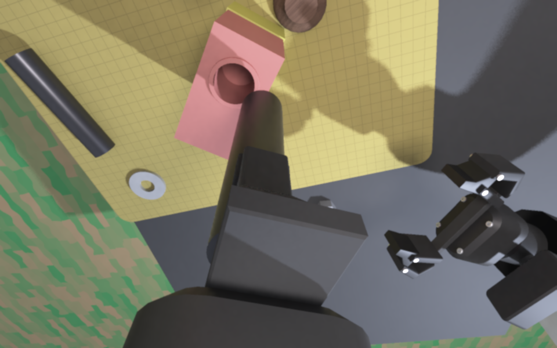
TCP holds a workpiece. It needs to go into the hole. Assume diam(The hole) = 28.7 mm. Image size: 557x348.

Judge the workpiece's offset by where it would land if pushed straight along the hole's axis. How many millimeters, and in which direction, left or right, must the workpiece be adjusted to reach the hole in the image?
21.7 mm, left
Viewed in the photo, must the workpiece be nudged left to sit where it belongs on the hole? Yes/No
Yes
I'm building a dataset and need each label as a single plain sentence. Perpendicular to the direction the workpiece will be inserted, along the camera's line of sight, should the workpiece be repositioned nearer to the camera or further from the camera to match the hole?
It should be repositioned nearer to the camera.
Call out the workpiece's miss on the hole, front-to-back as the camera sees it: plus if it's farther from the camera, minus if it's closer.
+4.6 mm
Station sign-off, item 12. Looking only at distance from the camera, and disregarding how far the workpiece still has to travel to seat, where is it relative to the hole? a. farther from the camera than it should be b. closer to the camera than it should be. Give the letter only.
a
